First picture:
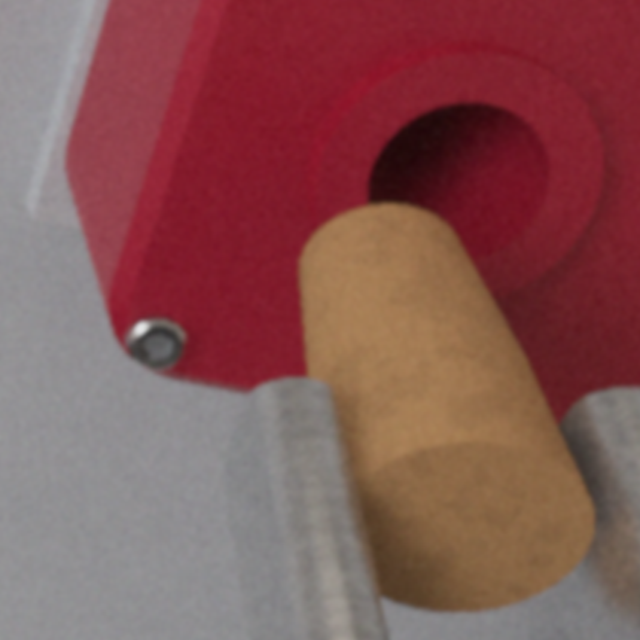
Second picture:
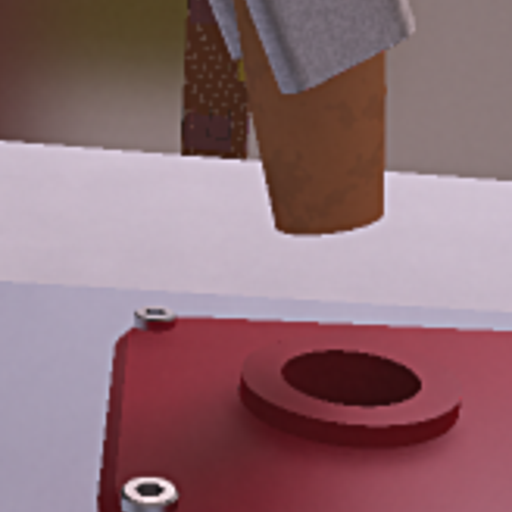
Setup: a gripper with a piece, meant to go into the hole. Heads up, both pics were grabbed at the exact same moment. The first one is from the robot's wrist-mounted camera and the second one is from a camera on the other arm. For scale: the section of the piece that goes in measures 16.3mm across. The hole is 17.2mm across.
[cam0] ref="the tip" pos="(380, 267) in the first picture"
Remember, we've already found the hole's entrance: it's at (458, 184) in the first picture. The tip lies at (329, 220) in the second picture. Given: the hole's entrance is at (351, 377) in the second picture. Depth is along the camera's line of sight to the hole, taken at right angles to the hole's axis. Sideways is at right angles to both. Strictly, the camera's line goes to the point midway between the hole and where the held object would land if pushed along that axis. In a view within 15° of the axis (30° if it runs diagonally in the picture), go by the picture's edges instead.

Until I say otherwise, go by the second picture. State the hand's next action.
Swing the piece's back end 12° right, pivoting on its tip. Shift the piece 5.0 mm right and 11.3 mm closer to the camera. Then slide it straight in.
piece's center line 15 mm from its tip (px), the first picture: (418, 388)
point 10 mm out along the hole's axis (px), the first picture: (498, 232)
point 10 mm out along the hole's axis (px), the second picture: (361, 299)
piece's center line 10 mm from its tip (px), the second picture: (321, 138)
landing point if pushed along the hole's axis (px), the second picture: (315, 339)
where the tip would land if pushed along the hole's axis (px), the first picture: (327, 188)
